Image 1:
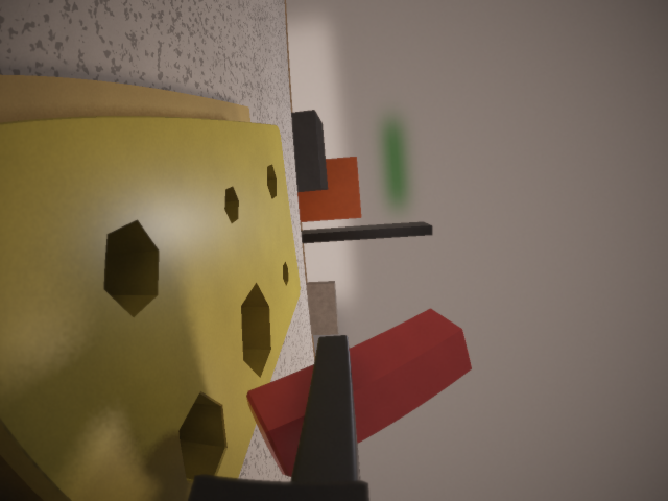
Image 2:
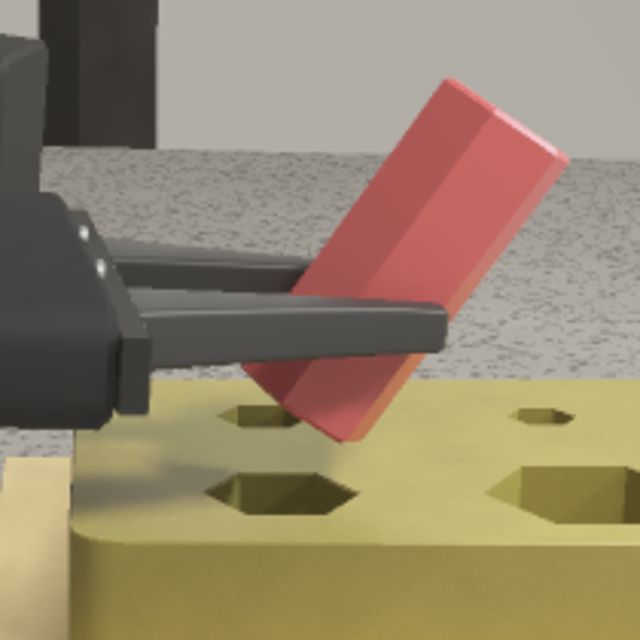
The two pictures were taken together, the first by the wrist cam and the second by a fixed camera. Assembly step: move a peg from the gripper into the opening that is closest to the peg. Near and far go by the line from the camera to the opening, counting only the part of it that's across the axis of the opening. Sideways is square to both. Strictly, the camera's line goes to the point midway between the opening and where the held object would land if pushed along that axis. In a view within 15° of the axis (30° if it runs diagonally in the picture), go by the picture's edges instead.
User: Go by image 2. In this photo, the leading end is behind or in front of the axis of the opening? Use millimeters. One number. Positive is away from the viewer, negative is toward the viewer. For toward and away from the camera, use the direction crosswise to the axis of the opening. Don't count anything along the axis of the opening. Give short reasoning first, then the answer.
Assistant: Image 2: leading end at (298, 405), opening at (281, 492)
Image 1: leading end at (264, 437), opening at (206, 441)
Let g be the gap along the axis, d the offset away from image 2's camera, and s the offset to the right in image 2
s ≈ 3.2 mm
In image 2 it looks 18.2 mm out along the axis: 0.95 g + 0.31 d = 18.2
In image 1 it looks 17.1 mm out along the axis: 0.88 g - 0.36 d + 0.3 s = 17.1
Solving: g = 18.8 mm, d = 1.1 mm
So: 1.1
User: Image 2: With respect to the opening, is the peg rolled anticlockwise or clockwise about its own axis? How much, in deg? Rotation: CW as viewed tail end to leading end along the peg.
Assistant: 6 deg anticlockwise
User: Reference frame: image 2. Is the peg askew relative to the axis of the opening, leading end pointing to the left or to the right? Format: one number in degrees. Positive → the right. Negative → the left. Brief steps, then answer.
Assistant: Leading end at (298, 405)
50 mm back along its center line: (443, 208)
If it were straight, that would be at (305, 167)
The difference has a component of 139.9 px to the right
At about 5.02 px/mm, that's 139.9 / 5.02 = 27.9 mm
Its tail end leans asin(27.9 / 50) = 34° that way, so its leading end points to the left
So: -34
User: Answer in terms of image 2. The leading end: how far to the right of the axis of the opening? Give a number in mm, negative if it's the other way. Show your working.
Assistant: Leading end at (298, 405), opening at (281, 492)
Gap along the axis ≈ 18.8 mm
Pushed straight in, it lands at (296, 491)
Its miss has a component of 15.2 px to the right
Scale that way ≈ 4.8 px/mm
Offset = 15.2 / 4.8 = 3.2 mm
So: 3.2
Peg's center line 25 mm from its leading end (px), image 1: (337, 404)
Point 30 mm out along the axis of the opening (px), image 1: (300, 450)
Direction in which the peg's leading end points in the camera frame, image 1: [-0.86, 0.27, -0.43]
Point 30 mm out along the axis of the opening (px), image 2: (284, 354)
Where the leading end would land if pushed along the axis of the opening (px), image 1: (208, 431)
